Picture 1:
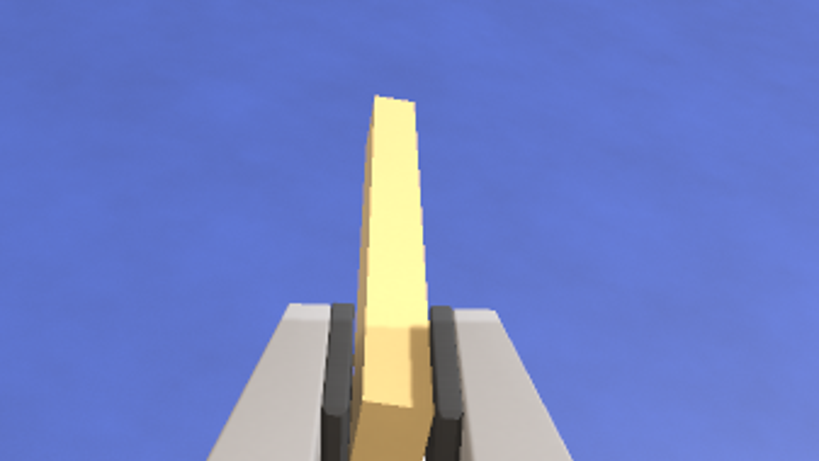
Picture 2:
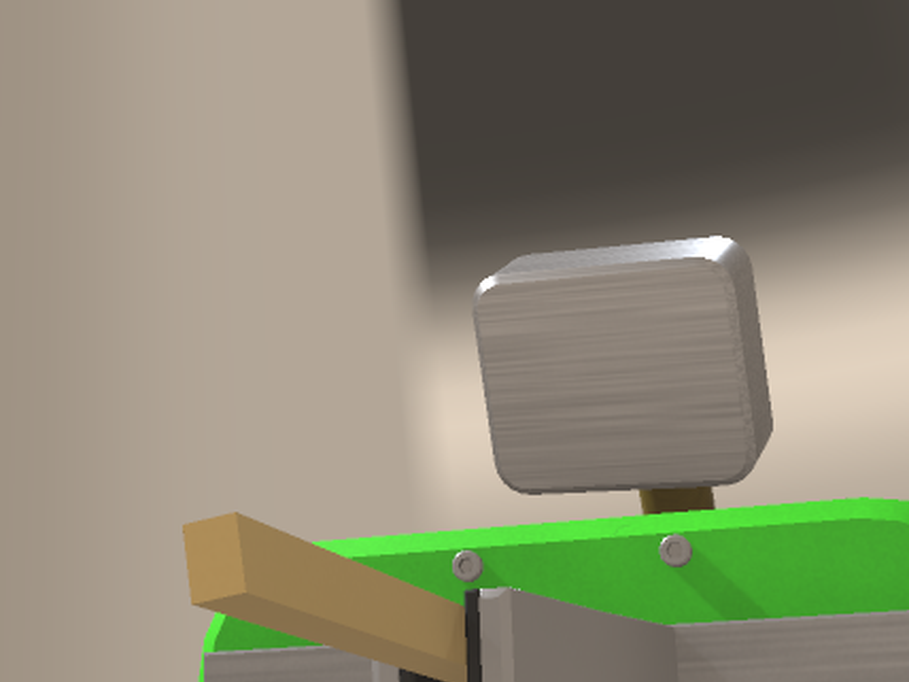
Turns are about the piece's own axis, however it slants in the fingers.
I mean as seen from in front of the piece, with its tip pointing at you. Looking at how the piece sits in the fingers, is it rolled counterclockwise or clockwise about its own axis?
Counterclockwise
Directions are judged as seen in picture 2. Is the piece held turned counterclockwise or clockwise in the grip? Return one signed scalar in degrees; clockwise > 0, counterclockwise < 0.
-8
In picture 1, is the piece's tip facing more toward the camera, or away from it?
Away
